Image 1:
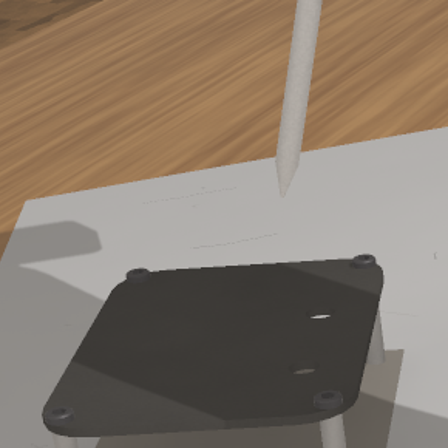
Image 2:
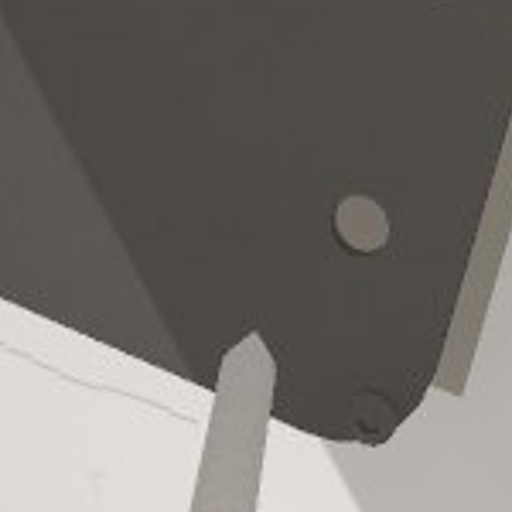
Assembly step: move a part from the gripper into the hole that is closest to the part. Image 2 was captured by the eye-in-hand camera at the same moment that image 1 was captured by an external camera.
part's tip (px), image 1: (282,197)
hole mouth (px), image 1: (303,367)
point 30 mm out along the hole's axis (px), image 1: (285,241)
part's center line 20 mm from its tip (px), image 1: (294,106)
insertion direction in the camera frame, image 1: [0.06, 0.87, 0.50]
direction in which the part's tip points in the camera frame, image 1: [-0.20, 0.87, 0.44]
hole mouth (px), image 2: (359,226)
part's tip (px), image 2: (254,336)
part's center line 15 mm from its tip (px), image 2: (241,408)
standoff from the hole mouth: 39 mm
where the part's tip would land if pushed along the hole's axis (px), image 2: (366,211)
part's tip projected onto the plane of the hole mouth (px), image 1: (306,363)
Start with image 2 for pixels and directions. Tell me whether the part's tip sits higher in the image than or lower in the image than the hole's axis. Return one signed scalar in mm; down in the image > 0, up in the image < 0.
-2
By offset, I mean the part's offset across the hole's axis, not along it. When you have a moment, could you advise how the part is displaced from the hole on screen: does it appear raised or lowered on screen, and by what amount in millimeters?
Raised, 2 mm
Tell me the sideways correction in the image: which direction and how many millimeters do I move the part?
Left, 1 mm
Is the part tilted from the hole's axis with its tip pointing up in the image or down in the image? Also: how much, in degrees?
1.4° up
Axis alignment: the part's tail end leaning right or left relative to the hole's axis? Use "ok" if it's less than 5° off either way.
right
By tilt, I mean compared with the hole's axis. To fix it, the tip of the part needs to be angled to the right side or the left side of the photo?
It needs to be angled to the right side.
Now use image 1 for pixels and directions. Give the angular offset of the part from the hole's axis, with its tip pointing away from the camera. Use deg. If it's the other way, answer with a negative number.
-0.3
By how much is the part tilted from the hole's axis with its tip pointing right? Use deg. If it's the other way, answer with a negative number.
-15.7
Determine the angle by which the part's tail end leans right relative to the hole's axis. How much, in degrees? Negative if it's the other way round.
15.7
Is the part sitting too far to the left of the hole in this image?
No
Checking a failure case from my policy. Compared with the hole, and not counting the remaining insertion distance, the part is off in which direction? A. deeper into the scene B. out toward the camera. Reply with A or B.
A
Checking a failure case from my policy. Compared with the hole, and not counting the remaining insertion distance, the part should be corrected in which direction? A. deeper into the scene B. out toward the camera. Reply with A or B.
B
